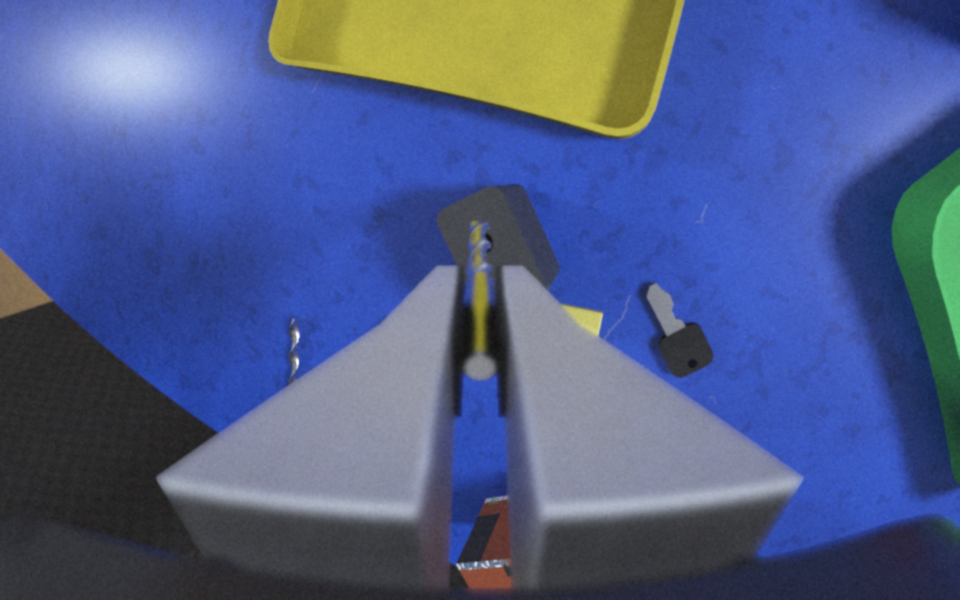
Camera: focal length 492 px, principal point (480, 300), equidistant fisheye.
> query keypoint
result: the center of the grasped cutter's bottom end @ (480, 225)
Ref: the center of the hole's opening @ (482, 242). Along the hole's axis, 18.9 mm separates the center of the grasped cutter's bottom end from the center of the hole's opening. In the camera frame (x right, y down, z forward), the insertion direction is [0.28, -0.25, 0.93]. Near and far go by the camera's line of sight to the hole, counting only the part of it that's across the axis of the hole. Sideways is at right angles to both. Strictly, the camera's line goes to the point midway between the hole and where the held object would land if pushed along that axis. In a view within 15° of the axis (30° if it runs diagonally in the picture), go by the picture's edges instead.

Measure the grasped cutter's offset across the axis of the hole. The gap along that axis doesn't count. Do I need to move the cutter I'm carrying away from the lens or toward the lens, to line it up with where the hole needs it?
I need to move it away from the lens.

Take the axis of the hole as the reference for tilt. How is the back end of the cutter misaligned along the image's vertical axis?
Tilted down

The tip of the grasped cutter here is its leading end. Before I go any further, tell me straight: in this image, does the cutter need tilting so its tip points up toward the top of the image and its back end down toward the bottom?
No

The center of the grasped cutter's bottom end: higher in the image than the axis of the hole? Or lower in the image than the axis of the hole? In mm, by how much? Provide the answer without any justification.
5.0 mm higher

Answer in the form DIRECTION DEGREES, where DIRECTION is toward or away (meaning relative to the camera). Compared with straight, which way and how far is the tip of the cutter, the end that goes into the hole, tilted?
away 9

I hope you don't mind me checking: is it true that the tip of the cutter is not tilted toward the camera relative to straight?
Yes
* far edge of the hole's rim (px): (472, 247)
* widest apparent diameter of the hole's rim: 22 px
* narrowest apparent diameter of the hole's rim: 21 px
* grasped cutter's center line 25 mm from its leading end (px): (480, 260)
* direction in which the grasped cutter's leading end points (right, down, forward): [0.00, -0.46, 0.89]
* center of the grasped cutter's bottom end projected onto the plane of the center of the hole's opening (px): (496, 219)
